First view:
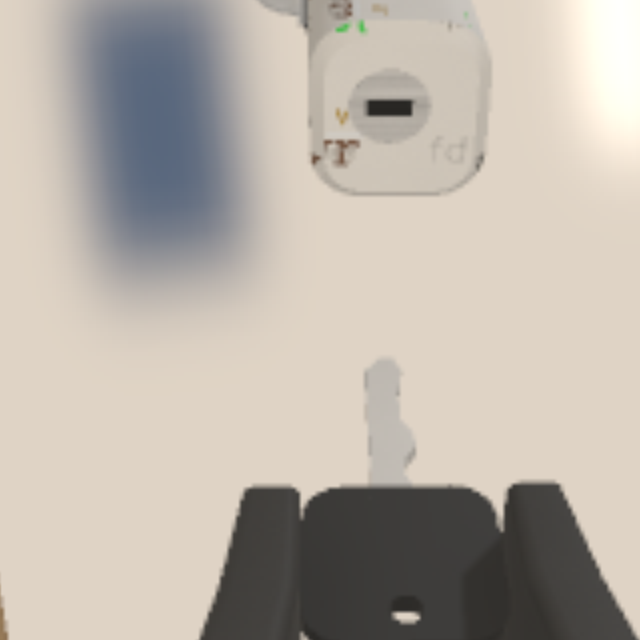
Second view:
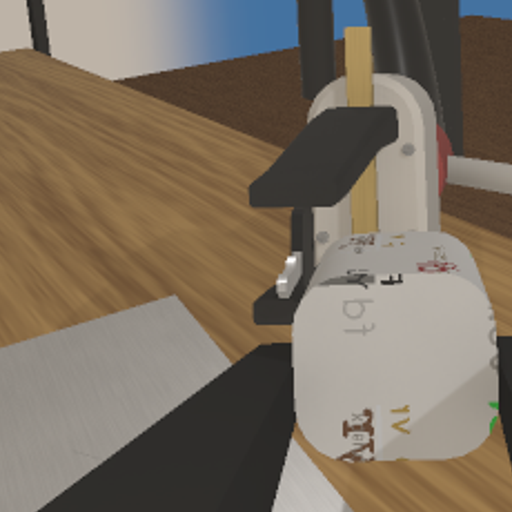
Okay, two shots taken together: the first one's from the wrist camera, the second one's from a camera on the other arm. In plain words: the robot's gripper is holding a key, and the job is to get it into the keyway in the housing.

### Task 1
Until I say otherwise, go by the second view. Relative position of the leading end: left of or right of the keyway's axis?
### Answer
Left
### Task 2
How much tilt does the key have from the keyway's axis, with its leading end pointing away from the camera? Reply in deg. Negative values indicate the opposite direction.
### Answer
0
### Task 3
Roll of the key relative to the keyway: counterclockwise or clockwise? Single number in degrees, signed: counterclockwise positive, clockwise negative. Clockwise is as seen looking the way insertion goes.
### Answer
0
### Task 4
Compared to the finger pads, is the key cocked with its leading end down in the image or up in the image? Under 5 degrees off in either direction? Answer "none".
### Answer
none
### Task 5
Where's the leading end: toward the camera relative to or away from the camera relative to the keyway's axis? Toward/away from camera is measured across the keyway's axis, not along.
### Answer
Away
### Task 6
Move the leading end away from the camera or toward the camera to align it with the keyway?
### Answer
Toward
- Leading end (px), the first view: x=385, y=362
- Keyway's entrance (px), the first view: x=389, y=107
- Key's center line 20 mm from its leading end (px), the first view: x=393, y=462
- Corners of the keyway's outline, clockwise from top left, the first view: x=366, y=99, x=413, y=99, x=412, y=115, x=366, y=115
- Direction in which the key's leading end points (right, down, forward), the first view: [-0.01, -0.61, 0.79]
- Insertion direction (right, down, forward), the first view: [-0.01, -0.61, 0.79]
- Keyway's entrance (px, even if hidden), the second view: x=408, y=310
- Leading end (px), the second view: x=281, y=287
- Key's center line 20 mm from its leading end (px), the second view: x=294, y=266
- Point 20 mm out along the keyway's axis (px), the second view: x=408, y=283
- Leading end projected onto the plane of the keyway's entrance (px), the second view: x=261, y=321
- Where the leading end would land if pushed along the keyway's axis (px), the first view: x=376, y=262
